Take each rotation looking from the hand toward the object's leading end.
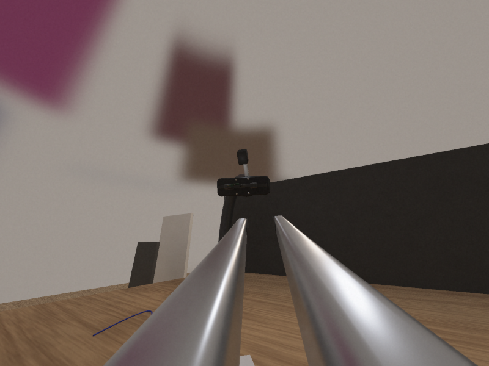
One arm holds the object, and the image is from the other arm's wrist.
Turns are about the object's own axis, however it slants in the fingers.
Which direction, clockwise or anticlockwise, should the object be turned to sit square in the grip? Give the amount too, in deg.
10 degrees anticlockwise
